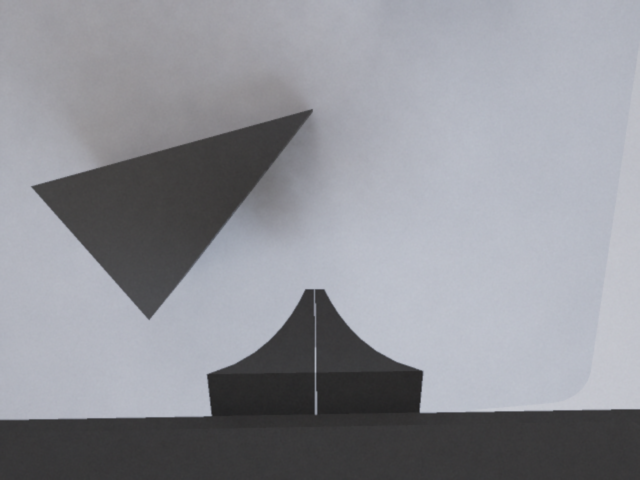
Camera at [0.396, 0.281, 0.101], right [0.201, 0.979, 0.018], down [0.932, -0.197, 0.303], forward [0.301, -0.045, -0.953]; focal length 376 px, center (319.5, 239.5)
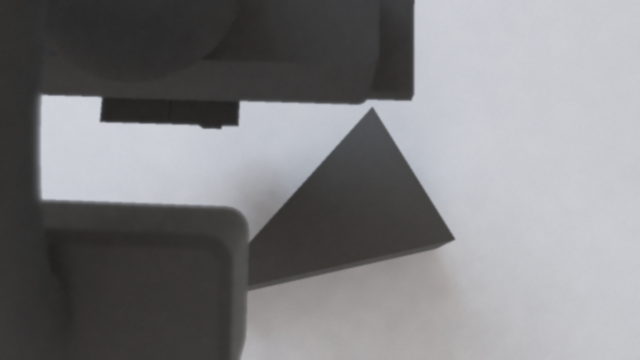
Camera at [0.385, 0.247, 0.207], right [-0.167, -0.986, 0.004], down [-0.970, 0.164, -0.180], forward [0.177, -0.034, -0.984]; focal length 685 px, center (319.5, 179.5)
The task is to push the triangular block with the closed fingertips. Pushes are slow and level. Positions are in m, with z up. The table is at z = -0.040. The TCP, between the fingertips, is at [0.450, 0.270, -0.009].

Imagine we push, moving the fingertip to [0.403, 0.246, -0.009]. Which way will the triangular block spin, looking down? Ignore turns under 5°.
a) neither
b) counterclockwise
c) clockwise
b

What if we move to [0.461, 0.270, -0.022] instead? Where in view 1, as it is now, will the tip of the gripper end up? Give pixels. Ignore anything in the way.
[318, 308]

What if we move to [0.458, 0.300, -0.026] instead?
[398, 282]

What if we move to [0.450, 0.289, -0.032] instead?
[361, 261]

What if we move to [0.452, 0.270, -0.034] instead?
[315, 274]

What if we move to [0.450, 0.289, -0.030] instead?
[362, 263]

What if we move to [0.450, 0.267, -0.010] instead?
[304, 298]

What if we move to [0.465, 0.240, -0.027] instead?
[244, 327]
